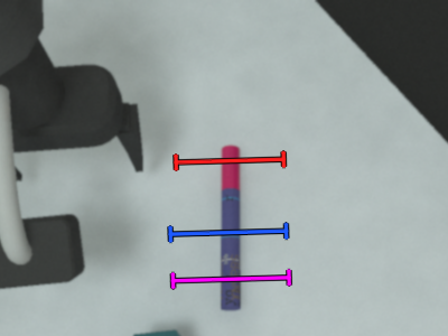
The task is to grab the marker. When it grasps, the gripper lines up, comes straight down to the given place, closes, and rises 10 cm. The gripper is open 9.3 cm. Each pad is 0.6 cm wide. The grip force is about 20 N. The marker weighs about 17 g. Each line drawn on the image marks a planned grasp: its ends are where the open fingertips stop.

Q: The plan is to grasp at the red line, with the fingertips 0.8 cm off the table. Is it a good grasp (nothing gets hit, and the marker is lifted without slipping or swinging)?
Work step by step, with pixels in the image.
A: Open fingertips: [176, 162] and [283, 159]
Way in: clear.
The fingers overlap it by 0.8 cm from their tips.
Width at the pads: 1.5 cm
Once gripped, the pads press on it head-on.
Weight: about 17 g
Center of mass: [230, 224], 5.9 cm horizontally from the middle of where it's gripped
The pads can hold that.
Answer: Yes
